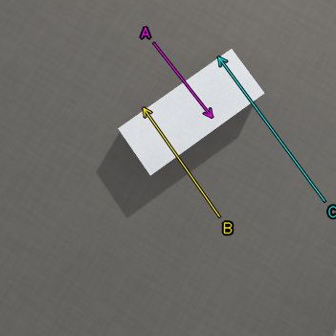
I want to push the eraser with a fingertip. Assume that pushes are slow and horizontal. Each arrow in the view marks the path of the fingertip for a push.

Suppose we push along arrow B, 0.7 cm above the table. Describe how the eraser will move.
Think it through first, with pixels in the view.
The push goes from (219, 216) to (143, 108).
In the view, it goes mostly up.
The center of mass is at (190, 111).
The push's line passes left of the center of mass.
Pushing up, left of the center of mass, turns it clockwise.
Answer: It slides, and turns clockwise by about 45° (seen from above).
